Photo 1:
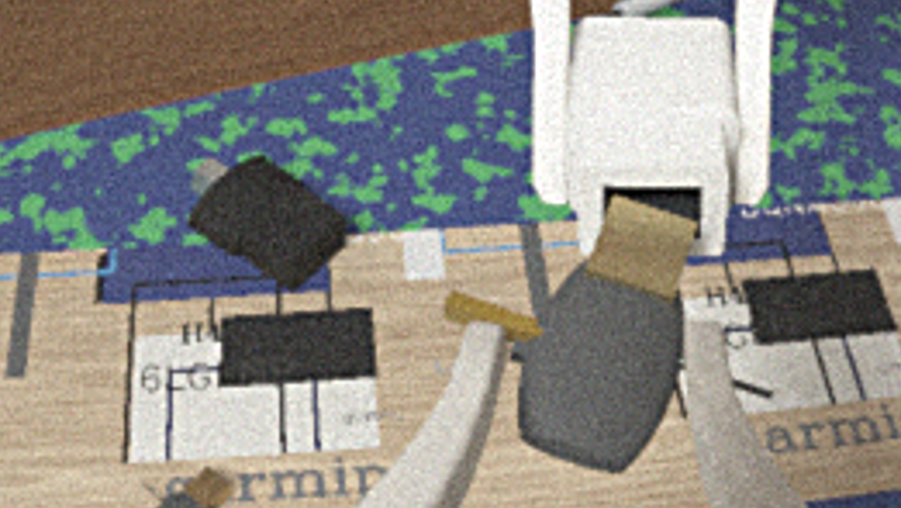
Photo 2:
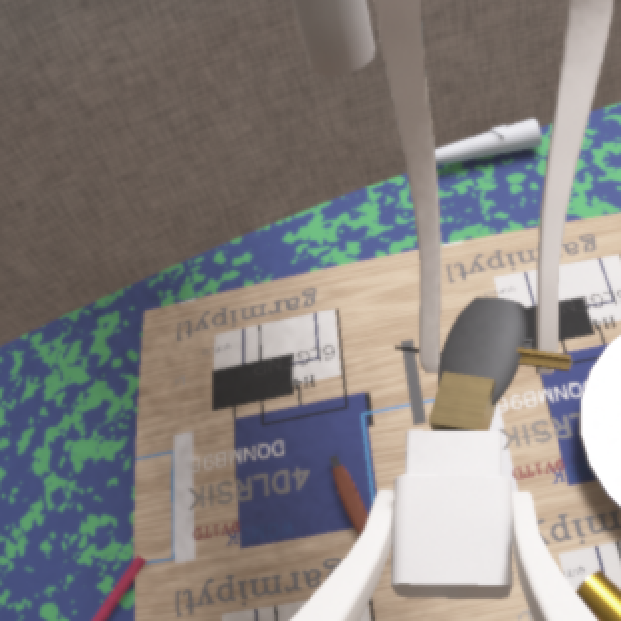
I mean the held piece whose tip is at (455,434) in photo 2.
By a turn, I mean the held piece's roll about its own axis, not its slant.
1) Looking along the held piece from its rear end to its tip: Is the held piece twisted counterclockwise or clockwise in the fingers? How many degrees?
Clockwise, 10.1°
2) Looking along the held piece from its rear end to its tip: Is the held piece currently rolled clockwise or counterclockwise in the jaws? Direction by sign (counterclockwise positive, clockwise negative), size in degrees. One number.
-10.1
